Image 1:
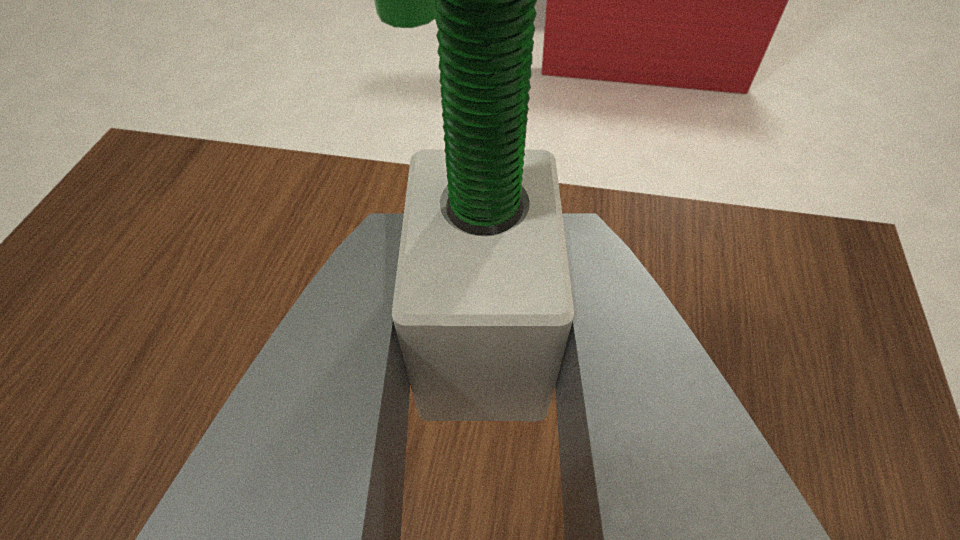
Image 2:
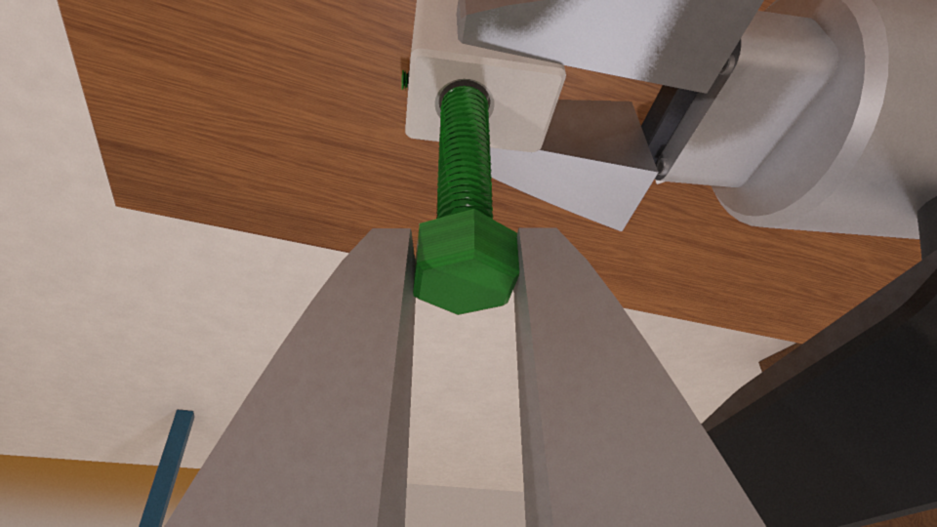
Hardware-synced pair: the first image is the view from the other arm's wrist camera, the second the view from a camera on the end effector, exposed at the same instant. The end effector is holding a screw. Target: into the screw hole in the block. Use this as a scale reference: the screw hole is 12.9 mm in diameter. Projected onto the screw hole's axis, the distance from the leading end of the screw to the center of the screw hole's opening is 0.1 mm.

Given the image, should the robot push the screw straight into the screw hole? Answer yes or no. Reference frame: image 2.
Yes. It's lined up and straight, so push it straight in.
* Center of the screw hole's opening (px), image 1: x=484, y=202
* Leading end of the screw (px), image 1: x=484, y=201
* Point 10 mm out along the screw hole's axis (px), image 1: x=484, y=155
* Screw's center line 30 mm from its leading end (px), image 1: x=485, y=24
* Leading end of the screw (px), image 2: x=464, y=105
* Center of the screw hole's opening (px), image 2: x=464, y=105
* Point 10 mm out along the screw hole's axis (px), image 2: x=464, y=131
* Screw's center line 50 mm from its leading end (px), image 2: x=464, y=268
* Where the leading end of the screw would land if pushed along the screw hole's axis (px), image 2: x=464, y=105
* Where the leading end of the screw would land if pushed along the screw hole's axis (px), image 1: x=484, y=202
